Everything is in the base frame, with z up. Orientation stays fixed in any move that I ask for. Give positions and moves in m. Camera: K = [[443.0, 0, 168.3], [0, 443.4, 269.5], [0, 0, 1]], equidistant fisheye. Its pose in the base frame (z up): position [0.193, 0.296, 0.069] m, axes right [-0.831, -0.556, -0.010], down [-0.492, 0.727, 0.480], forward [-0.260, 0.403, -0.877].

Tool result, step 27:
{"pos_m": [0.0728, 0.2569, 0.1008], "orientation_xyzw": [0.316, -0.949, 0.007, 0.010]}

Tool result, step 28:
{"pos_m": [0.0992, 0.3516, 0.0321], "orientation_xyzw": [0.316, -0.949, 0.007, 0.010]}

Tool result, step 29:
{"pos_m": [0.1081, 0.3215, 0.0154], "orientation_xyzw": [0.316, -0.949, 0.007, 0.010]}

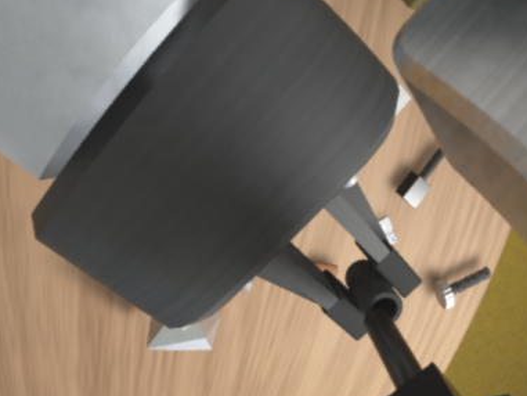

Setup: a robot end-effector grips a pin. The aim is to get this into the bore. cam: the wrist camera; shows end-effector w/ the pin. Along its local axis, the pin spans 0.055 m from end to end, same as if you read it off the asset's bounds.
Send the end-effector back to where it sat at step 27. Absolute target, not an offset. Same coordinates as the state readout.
[0.0728, 0.2569, 0.1008]
